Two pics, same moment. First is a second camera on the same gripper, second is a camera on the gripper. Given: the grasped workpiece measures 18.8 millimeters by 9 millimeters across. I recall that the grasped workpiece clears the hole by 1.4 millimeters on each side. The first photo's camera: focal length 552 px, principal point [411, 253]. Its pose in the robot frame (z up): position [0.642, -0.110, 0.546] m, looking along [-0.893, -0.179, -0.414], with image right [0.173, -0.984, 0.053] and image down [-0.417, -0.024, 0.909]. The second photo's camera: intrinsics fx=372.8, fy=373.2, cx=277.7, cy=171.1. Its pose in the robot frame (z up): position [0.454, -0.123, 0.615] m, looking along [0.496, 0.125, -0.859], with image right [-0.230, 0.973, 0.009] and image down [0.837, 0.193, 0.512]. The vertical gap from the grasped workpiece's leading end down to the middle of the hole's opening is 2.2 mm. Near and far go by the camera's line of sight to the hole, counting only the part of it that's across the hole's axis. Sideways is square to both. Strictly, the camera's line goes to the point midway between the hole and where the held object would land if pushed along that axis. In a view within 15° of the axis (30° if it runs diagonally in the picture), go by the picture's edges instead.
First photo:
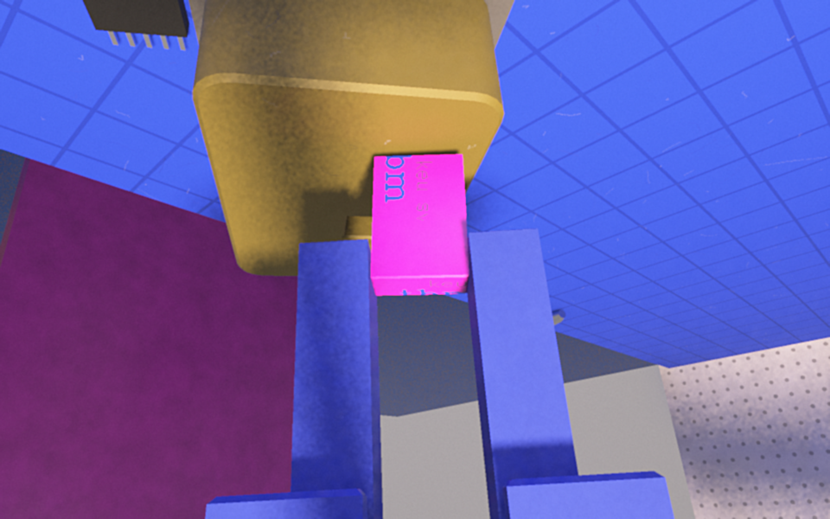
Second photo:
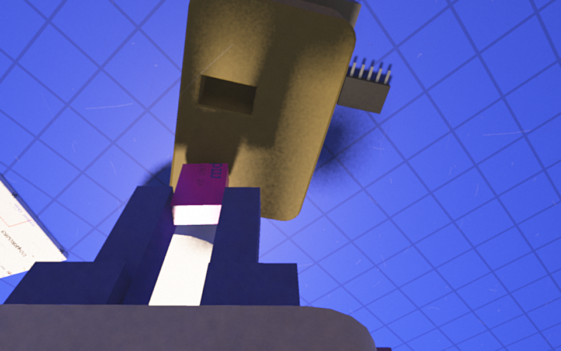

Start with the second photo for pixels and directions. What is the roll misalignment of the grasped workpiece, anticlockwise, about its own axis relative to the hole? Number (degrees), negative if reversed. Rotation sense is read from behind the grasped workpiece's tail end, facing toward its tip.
12
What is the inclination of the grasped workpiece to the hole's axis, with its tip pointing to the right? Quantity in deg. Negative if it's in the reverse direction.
-3
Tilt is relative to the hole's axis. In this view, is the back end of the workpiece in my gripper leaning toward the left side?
No
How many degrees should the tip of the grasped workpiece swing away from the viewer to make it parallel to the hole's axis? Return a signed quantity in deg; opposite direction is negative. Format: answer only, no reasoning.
1
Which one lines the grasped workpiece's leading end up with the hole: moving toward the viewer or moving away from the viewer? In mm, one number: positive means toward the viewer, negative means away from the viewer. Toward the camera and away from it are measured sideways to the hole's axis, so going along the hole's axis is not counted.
34.7
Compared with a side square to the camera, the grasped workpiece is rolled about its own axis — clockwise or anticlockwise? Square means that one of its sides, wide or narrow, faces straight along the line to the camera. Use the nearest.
anticlockwise
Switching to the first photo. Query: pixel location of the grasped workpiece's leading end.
[418, 166]
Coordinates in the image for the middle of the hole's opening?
[384, 228]
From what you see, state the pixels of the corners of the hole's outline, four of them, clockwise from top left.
[347, 217], [427, 220], [419, 239], [344, 237]
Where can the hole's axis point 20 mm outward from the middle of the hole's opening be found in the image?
[387, 296]
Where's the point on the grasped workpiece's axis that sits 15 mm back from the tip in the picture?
[419, 226]
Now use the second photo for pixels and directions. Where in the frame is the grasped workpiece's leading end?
[206, 172]
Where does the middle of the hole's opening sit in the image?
[227, 96]
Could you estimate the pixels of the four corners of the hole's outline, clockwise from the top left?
[201, 74], [257, 87], [251, 116], [197, 104]
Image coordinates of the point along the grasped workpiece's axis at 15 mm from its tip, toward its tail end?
[202, 192]
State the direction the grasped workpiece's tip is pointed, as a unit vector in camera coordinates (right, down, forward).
[-0.06, -0.54, 0.84]
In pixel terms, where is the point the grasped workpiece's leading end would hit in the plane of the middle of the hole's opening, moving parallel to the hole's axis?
[207, 169]
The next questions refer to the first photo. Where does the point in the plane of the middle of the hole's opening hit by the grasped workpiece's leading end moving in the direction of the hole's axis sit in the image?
[418, 158]
